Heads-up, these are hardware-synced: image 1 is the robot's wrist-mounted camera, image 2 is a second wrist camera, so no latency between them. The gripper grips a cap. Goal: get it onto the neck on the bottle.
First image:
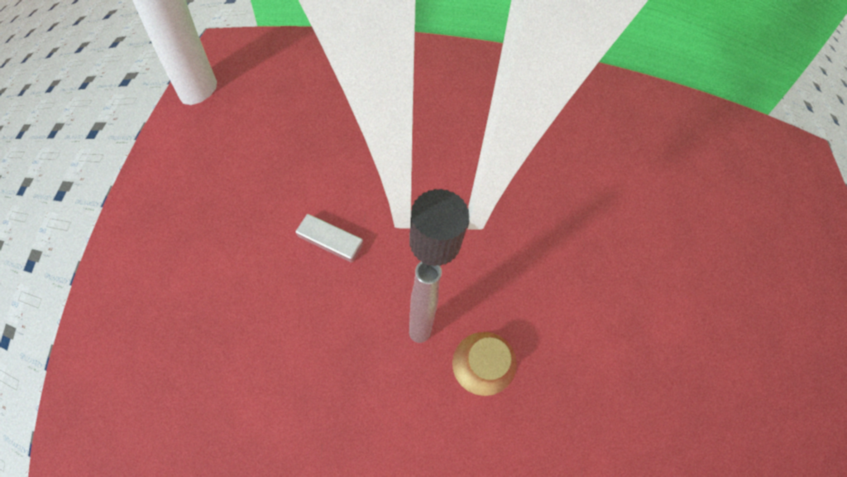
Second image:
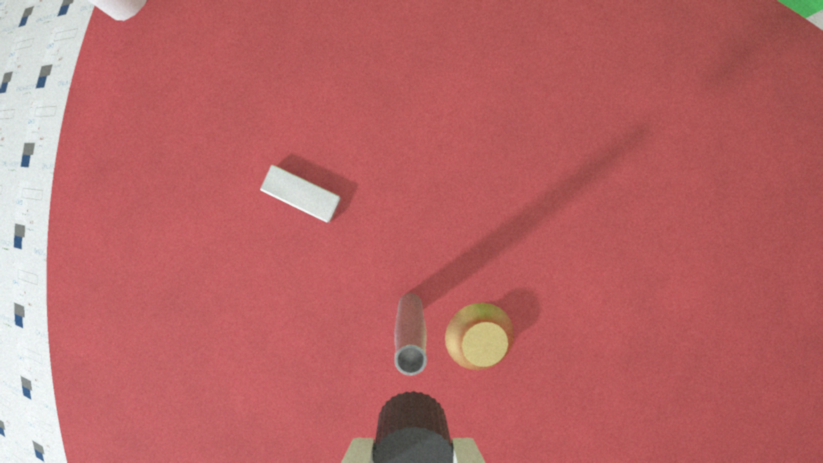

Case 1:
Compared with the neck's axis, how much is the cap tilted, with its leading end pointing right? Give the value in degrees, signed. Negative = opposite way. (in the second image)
-1
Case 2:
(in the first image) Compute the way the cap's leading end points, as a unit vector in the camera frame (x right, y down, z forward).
[-0.06, 0.43, 0.90]
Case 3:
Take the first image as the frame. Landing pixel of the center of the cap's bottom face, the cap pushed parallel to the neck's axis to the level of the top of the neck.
(429, 281)
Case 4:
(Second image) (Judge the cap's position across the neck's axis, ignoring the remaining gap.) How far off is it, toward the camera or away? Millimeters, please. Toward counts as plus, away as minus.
-5 mm
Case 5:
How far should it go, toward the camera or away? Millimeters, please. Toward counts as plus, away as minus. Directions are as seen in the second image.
+5 mm
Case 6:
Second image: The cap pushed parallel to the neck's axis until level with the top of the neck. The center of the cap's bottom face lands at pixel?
(411, 373)
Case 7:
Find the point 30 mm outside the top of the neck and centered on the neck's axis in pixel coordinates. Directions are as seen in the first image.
(432, 243)
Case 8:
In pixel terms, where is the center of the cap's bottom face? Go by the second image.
(412, 421)
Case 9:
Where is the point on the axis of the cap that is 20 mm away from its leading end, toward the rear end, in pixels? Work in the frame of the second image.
(413, 456)
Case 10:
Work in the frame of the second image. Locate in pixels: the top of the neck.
(410, 360)
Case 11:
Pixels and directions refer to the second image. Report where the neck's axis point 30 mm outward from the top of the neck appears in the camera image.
(410, 389)
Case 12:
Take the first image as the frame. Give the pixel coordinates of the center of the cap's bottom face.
(435, 242)
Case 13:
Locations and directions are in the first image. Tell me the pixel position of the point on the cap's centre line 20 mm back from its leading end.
(439, 216)
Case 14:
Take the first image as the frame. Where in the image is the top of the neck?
(428, 271)
